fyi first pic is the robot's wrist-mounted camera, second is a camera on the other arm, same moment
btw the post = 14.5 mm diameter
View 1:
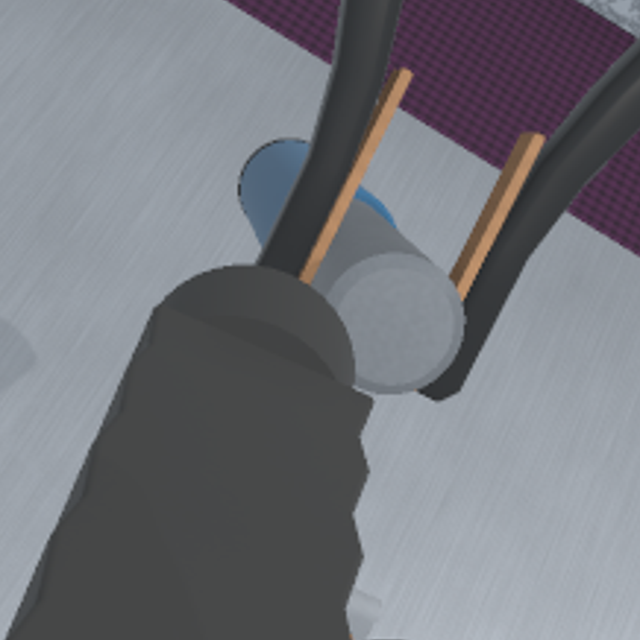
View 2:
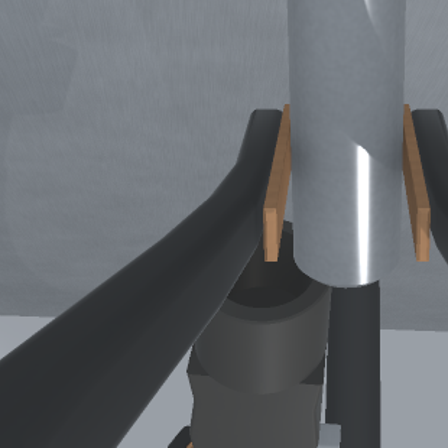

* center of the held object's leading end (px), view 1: (245, 368)
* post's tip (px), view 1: (394, 327)
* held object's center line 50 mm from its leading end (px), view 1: (178, 617)
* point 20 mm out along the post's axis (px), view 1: (425, 368)
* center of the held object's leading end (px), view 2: (263, 265)
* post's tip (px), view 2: (347, 260)
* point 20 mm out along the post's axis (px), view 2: (347, 379)
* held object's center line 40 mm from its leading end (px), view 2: (259, 432)
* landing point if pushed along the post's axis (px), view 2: (261, 224)
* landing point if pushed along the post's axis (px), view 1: (242, 353)

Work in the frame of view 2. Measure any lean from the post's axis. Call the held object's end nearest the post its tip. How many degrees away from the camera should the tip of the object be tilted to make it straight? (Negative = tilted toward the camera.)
11°

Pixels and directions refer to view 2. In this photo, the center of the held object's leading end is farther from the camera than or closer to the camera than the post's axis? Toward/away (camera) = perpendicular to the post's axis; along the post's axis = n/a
farther

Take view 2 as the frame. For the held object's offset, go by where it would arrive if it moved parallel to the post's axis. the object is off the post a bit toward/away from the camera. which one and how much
away, 10 mm

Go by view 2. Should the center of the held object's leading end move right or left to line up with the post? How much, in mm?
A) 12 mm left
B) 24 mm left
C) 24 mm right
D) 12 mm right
D
